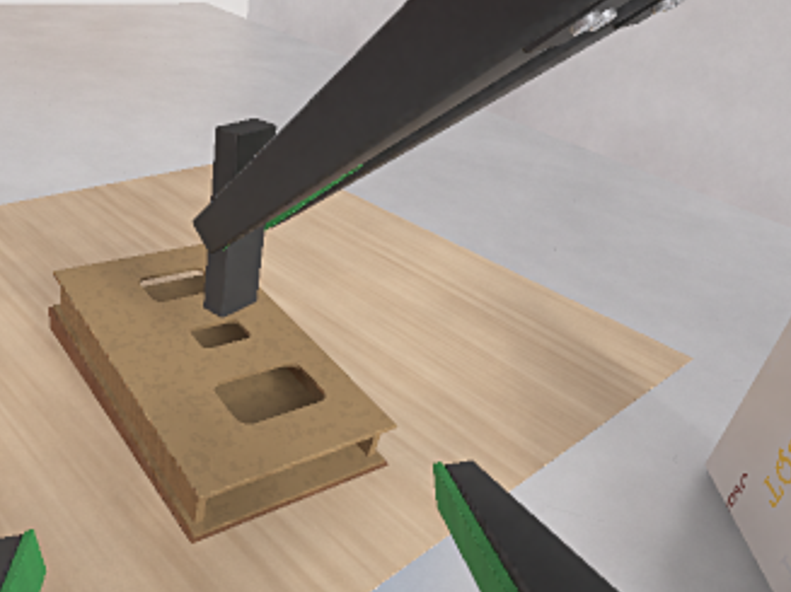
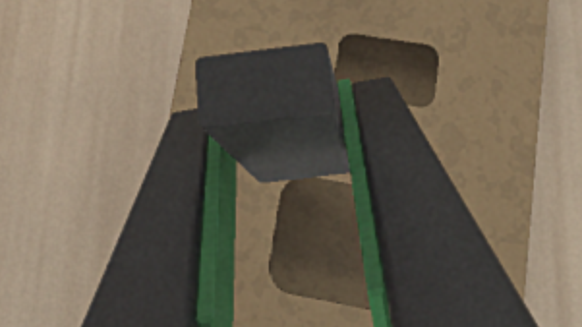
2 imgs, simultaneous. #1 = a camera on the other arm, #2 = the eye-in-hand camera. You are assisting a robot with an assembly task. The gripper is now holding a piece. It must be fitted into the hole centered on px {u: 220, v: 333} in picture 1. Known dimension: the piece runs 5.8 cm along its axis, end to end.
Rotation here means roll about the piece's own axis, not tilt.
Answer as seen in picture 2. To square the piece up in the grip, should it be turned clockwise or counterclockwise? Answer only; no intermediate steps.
Counterclockwise
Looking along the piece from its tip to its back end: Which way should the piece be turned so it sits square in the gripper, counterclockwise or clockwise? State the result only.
Clockwise
